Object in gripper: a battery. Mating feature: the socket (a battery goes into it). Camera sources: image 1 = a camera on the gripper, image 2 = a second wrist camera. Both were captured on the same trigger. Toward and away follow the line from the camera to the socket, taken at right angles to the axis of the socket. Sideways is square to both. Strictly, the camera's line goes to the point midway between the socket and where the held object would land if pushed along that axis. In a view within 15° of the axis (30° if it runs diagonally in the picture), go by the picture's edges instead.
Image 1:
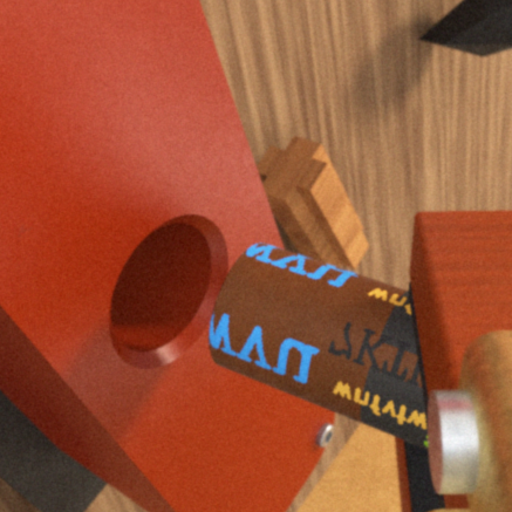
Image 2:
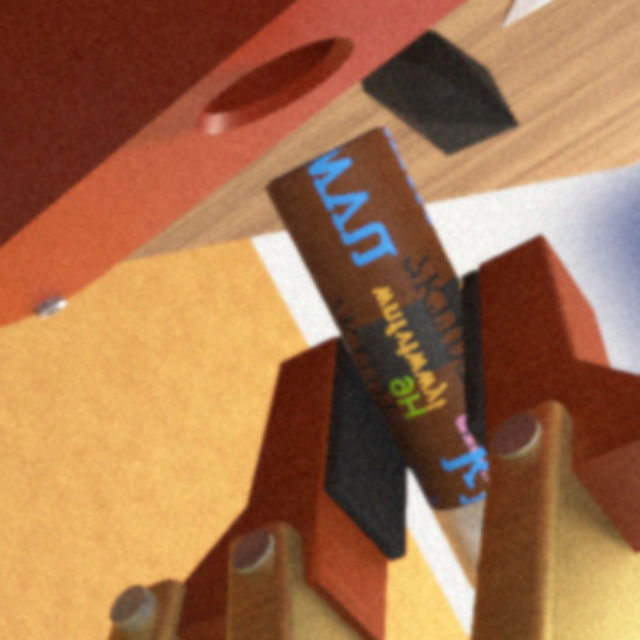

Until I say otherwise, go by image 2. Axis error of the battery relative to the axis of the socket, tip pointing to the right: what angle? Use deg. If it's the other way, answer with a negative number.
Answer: 2
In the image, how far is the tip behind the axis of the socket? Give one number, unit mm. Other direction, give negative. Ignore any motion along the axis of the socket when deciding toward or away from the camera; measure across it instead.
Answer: 2.3
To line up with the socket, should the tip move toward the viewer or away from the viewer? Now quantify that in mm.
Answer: 2.3 mm toward
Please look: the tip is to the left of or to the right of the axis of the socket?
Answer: Right
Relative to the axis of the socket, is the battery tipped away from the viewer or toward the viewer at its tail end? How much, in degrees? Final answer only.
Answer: 11 degrees away
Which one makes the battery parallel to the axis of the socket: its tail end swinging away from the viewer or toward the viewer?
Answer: Toward
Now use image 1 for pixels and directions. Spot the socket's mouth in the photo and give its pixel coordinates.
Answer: (173, 292)
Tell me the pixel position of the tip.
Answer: (241, 303)
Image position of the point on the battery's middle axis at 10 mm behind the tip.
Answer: (322, 333)
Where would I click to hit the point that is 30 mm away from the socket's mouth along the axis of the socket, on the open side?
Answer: (402, 403)
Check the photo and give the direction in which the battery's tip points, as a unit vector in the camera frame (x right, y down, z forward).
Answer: [-0.90, -0.29, 0.33]
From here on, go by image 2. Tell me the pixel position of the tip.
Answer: (322, 154)
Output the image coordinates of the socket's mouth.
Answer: (275, 86)
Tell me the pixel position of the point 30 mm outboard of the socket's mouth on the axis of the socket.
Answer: (414, 341)
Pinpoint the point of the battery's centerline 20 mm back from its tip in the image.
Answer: (407, 323)
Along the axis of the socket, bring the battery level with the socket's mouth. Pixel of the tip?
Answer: (286, 87)
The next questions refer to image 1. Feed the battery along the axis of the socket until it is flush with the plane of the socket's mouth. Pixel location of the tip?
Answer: (188, 279)
